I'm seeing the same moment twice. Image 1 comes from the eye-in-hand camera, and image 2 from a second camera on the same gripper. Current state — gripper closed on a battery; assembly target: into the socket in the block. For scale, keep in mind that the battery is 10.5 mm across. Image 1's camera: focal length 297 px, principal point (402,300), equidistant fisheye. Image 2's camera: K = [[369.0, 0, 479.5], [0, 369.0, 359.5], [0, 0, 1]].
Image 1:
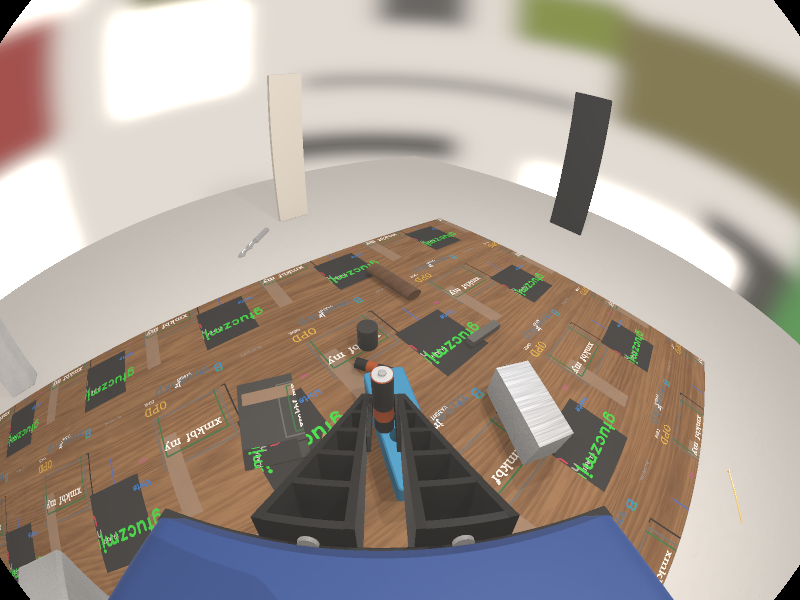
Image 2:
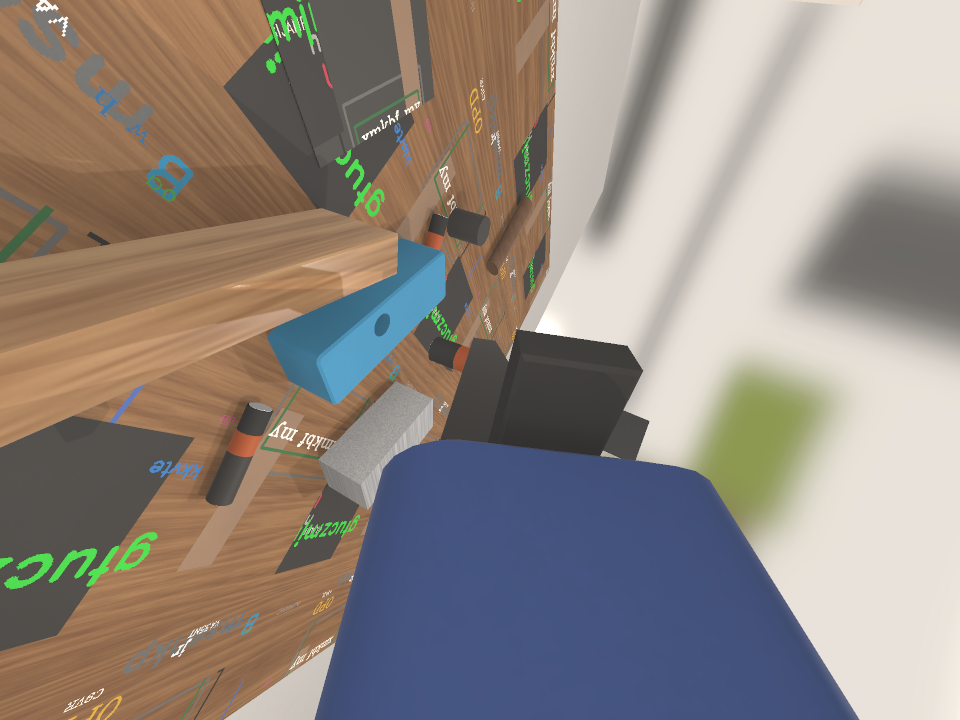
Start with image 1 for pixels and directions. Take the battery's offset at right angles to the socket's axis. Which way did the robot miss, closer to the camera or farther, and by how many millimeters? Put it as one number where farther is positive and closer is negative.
-14.1 mm
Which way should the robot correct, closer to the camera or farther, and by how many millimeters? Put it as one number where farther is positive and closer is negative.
+14.1 mm
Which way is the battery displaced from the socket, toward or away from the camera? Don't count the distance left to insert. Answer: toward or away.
toward
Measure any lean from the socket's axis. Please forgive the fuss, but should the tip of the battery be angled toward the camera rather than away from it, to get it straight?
No
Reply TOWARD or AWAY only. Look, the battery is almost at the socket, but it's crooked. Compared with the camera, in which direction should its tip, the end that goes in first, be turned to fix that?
AWAY
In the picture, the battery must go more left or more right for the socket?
More right
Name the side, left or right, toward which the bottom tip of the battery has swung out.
right
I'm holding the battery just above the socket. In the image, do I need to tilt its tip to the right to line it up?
No
